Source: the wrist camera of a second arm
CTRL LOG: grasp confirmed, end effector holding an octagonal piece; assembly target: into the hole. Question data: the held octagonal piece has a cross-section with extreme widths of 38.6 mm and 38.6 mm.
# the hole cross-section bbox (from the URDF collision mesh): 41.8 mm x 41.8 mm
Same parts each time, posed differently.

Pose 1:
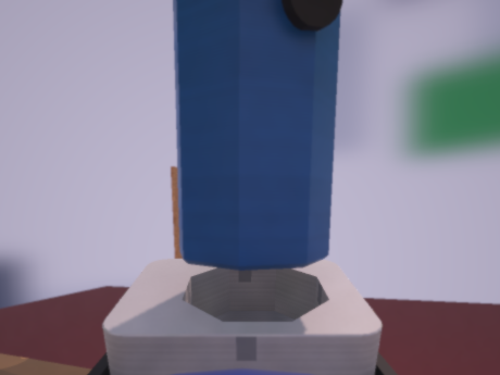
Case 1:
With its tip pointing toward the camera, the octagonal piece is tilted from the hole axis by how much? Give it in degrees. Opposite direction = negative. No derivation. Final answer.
10
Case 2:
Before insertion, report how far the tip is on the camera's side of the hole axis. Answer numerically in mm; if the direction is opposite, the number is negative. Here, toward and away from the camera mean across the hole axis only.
6
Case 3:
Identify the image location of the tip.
(251, 257)

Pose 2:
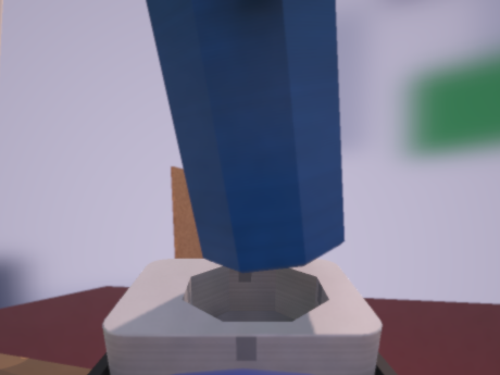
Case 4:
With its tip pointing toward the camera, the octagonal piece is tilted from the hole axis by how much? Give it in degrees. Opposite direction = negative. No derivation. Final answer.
-4
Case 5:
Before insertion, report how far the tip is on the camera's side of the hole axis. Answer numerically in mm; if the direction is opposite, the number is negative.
-1
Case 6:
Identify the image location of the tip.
(272, 243)

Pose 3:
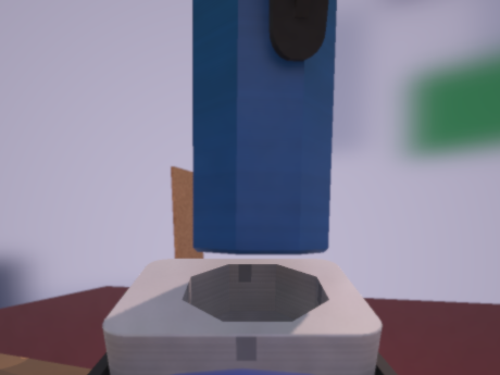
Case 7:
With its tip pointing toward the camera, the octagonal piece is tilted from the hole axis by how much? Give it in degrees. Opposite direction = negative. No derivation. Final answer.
15
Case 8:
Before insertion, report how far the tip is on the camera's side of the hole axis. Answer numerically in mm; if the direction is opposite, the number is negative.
-4
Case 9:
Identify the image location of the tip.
(258, 250)

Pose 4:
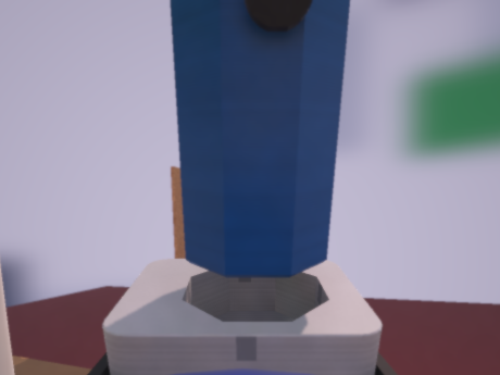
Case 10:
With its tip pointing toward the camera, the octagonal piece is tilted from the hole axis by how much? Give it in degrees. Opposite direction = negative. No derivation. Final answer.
0
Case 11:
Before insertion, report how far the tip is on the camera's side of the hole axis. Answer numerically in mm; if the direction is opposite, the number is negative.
0
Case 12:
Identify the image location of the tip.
(255, 254)

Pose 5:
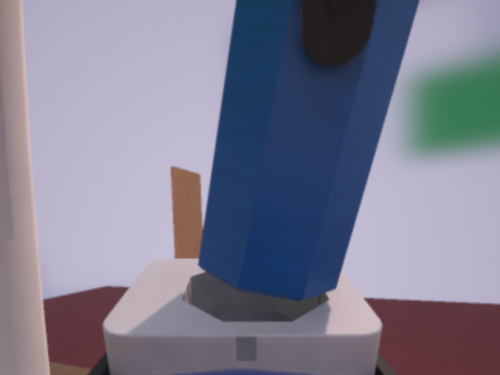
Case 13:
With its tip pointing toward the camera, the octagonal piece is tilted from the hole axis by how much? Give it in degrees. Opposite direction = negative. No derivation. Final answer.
2
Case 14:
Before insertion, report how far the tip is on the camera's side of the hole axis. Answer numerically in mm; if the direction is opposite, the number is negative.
1
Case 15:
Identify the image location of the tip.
(265, 271)
